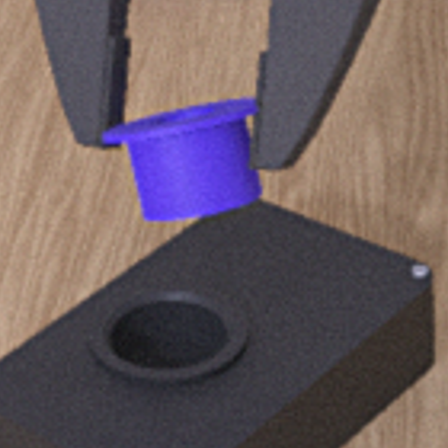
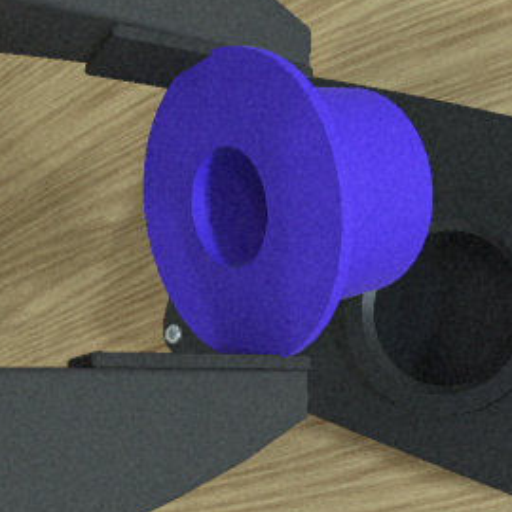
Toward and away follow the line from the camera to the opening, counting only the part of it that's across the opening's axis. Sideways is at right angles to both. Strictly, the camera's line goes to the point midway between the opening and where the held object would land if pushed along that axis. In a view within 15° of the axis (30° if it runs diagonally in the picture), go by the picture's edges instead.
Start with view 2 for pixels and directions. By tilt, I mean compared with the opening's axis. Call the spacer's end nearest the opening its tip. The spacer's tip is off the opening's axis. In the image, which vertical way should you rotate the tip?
Down

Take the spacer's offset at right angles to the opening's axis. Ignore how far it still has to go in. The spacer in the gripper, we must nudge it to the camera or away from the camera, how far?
To the camera, 6.1 mm.

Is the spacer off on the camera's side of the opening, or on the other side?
the other side

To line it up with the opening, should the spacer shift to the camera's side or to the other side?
the camera's side

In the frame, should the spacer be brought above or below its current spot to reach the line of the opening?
Below

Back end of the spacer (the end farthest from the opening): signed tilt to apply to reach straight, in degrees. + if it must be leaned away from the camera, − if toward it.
-9.7°

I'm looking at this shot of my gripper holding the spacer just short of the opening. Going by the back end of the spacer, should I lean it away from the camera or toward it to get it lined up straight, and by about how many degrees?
Toward the camera, 9.7°

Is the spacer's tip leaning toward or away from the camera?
It's leaning toward the camera.
